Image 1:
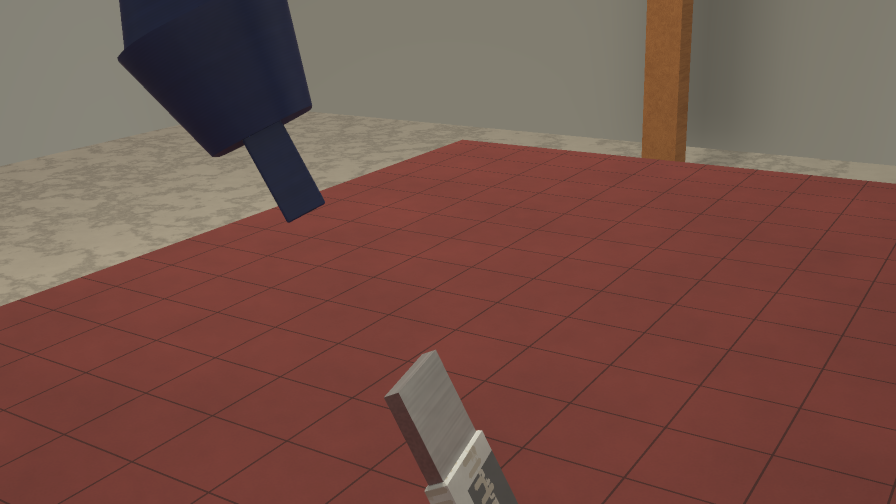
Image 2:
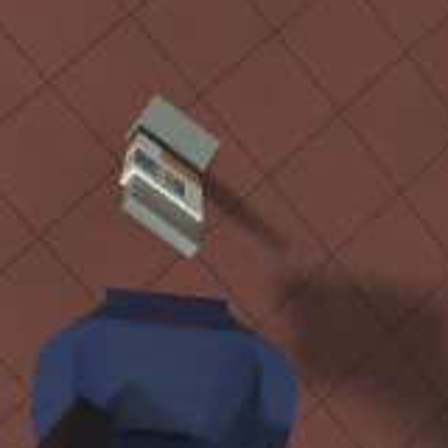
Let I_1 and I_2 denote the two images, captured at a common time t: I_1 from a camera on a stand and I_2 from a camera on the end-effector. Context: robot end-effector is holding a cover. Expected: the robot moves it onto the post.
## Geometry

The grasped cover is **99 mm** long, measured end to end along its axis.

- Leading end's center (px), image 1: x=306, y=209
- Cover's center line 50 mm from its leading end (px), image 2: x=163, y=421
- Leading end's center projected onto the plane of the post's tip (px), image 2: x=167, y=243
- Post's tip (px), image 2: x=160, y=227
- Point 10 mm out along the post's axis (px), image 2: x=159, y=239
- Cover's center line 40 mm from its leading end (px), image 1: x=218, y=49
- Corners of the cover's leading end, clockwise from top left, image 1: x=289, y=215, x=323, y=197, x=325, y=203, x=287, y=223
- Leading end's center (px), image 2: x=165, y=310
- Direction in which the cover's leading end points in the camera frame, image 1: [0.46, 0.87, 0.16]
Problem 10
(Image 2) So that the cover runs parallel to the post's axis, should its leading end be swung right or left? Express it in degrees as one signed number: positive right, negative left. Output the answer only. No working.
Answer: 0
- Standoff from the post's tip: 0.0455 m
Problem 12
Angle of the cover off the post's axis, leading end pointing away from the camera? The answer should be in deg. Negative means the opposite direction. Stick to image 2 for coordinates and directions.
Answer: -2
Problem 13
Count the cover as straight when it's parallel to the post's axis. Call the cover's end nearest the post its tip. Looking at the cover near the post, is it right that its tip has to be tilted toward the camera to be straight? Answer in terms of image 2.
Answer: No
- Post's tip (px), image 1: x=410, y=372
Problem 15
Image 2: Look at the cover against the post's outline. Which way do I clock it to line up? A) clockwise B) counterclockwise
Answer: A
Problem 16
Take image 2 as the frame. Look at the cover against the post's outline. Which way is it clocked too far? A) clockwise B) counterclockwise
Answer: B
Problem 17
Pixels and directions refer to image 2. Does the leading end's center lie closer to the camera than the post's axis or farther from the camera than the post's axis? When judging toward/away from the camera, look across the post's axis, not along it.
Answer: Farther
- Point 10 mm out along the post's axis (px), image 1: x=392, y=335
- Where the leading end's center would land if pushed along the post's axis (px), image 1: x=394, y=383
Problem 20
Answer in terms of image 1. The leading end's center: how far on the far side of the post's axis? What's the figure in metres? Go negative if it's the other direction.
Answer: -0.0024
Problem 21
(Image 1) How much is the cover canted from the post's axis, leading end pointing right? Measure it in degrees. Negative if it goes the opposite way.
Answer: +2
